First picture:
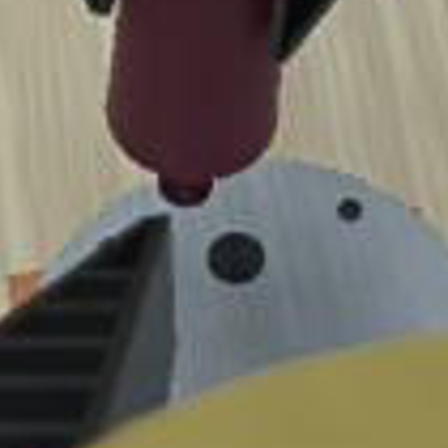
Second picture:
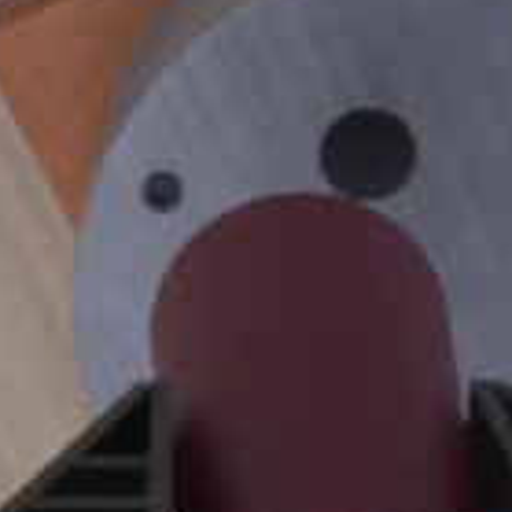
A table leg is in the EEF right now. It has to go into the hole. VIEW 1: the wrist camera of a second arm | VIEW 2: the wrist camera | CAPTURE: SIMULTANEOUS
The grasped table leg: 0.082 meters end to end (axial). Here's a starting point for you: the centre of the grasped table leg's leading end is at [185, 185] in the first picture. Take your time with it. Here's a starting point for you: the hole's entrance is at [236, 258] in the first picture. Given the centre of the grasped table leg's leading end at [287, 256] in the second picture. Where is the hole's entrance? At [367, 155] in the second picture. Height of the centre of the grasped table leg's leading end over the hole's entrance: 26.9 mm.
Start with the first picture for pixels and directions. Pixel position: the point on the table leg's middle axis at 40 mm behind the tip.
[198, 46]
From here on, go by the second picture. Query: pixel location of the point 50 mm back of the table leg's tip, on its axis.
[317, 455]
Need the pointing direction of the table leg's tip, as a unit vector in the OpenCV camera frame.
[0.00, -0.41, 0.91]
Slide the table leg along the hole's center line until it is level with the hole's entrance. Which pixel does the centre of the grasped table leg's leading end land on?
[290, 165]
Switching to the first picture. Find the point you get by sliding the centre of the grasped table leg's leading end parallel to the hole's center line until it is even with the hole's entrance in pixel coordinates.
[189, 253]
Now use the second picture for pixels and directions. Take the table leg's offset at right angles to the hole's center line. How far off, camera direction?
1.0 mm too far from the camera.
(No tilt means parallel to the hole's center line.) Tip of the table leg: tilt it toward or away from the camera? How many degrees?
Toward, 4°
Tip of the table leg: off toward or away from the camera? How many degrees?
Away, 4°
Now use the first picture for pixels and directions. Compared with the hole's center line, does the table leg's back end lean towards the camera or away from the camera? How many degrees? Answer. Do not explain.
Away, 3°
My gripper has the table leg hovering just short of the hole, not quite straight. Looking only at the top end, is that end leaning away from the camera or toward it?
Away from the camera.
